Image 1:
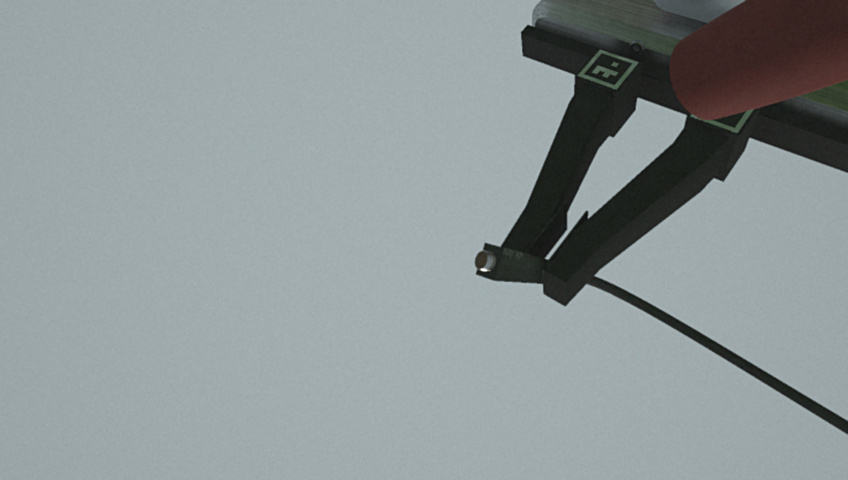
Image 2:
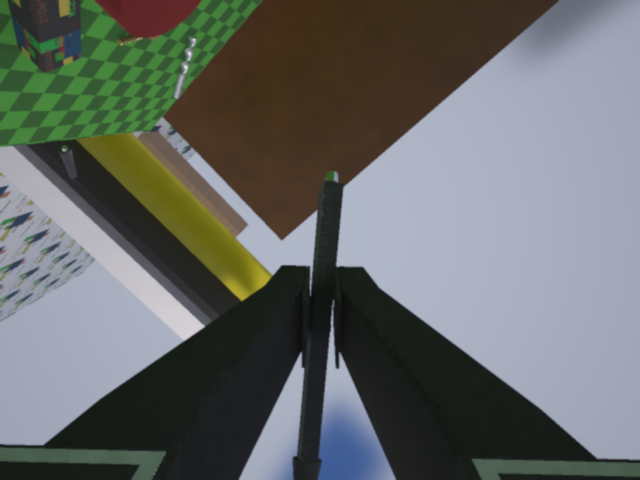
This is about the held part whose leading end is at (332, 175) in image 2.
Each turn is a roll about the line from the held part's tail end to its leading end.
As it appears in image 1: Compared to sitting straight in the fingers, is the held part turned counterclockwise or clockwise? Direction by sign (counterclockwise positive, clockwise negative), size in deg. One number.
11
